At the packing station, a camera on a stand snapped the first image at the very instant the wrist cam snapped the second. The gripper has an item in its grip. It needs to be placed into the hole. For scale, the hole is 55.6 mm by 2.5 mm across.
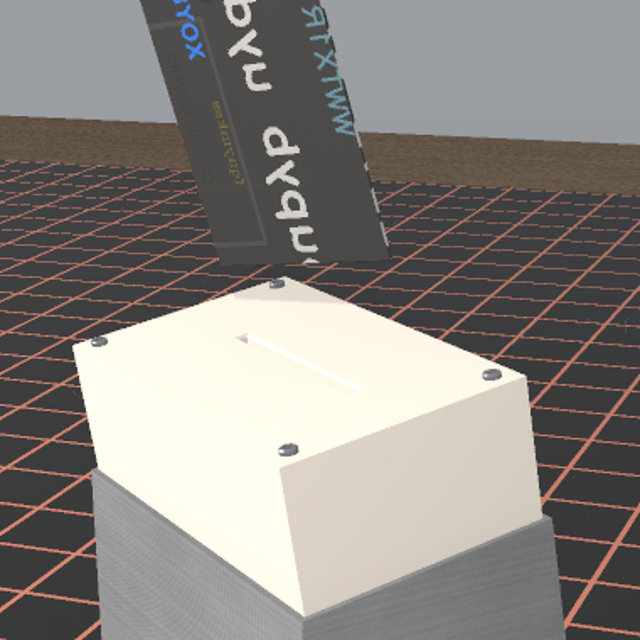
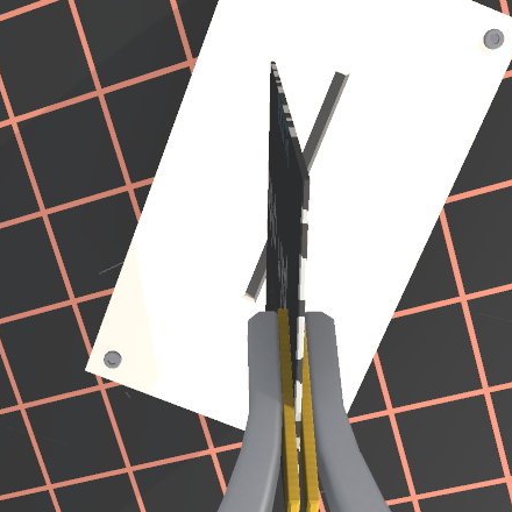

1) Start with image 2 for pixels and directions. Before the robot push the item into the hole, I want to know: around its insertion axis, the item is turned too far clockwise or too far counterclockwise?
Too far counterclockwise
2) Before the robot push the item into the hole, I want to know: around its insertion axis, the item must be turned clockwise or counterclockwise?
Clockwise
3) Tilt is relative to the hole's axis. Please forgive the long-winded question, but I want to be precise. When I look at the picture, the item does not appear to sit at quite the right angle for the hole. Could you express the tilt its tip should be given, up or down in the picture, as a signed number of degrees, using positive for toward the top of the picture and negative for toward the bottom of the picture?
-6.5°
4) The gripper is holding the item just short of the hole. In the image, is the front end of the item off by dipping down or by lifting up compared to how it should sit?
up
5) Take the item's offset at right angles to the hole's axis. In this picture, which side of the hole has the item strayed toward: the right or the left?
It has strayed toward the left.
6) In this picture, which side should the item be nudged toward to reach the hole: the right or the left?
It should be nudged toward the right.
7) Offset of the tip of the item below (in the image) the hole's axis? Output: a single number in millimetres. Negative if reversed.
-3
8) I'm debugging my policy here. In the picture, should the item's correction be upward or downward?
Downward
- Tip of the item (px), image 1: [303, 263]
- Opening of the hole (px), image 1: [295, 361]
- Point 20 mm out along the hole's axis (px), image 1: [282, 283]
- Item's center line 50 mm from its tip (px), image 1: [244, 59]
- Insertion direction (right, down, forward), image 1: [0.15, 0.92, 0.37]
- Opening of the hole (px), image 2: [293, 189]
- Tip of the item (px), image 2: [269, 194]
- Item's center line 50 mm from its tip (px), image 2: [283, 282]
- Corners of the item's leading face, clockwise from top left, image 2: [270, 68], [274, 68], [269, 308], [265, 308]
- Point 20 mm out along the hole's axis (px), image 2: [294, 205]
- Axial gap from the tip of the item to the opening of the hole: 24 mm
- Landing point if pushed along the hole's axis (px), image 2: [270, 177]
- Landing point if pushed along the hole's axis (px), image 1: [318, 355]
